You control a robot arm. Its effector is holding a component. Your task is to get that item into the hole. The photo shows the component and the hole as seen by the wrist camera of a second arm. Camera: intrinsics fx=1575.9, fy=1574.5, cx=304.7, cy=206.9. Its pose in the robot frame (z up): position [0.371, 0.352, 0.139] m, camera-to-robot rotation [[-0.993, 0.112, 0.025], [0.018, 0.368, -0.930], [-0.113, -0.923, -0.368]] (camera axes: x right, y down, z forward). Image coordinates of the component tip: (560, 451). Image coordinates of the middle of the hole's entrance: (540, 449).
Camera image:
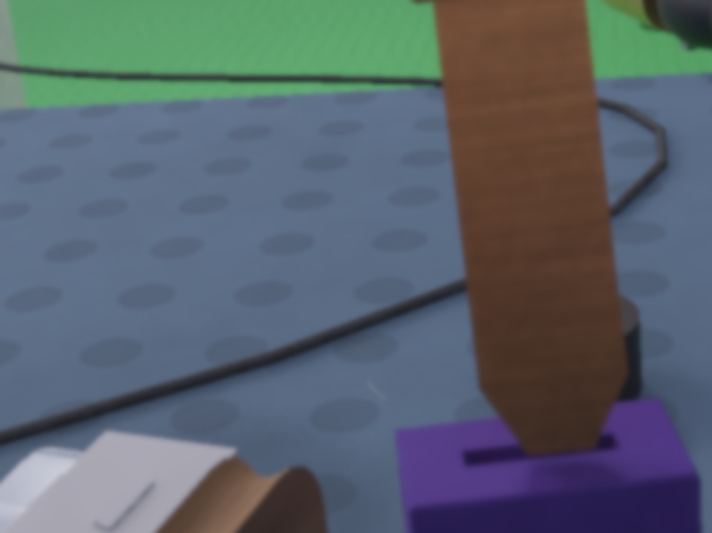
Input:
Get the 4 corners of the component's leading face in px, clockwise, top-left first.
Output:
(527, 453), (593, 446), (594, 449), (528, 456)

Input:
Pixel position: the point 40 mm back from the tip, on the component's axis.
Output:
(518, 84)

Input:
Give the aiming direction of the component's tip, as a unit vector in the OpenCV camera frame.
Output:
[0.13, 0.99, 0.09]

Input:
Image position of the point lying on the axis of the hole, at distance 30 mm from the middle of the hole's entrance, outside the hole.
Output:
(523, 197)

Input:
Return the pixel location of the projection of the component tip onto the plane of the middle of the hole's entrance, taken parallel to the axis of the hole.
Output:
(561, 458)

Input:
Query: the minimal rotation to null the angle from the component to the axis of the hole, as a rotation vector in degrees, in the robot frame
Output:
[-16, -1, 0]

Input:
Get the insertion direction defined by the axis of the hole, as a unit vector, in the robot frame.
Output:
[0.00, 0.00, -1.00]

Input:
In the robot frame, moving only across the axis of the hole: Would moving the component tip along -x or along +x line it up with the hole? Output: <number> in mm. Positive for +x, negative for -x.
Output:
+1.9

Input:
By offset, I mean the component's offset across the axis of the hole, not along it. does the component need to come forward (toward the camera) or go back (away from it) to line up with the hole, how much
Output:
back, 2.1 mm

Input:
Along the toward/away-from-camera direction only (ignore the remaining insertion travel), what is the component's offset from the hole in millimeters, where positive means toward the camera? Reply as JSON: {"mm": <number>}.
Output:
{"mm": 2.1}

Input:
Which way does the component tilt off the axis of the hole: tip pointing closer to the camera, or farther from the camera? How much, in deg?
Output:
Closer, 16°

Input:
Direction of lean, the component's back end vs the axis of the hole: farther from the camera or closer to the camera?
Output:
Farther

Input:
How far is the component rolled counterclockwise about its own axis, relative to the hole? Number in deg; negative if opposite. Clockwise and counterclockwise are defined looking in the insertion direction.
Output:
-6
